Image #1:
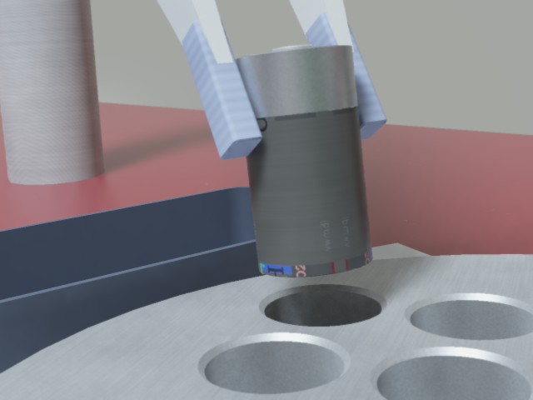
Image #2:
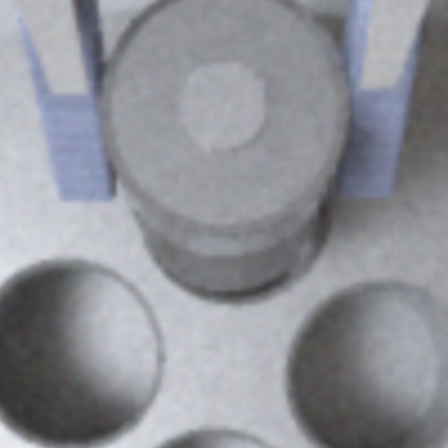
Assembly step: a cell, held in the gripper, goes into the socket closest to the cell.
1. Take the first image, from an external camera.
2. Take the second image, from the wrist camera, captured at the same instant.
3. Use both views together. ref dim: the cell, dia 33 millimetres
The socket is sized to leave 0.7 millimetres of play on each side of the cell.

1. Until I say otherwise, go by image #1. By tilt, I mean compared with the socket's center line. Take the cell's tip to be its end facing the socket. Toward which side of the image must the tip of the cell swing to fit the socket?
Left

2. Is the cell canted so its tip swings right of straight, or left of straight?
Right

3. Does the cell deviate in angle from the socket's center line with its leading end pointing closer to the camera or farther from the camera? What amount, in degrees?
closer, 5°

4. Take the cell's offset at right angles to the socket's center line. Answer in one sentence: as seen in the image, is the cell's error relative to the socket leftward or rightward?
Its error is leftward.
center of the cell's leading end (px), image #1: [315, 264]
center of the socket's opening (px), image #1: [322, 303]
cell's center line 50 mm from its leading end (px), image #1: [297, 91]
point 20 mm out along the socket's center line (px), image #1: [320, 237]
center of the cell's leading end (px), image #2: [226, 199]
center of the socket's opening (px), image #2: [235, 205]
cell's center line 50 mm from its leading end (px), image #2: [225, 129]
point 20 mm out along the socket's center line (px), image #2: [237, 195]
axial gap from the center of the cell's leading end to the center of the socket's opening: 12 mm
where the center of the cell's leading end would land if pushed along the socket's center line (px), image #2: [225, 204]
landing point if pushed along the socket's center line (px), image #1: [317, 305]
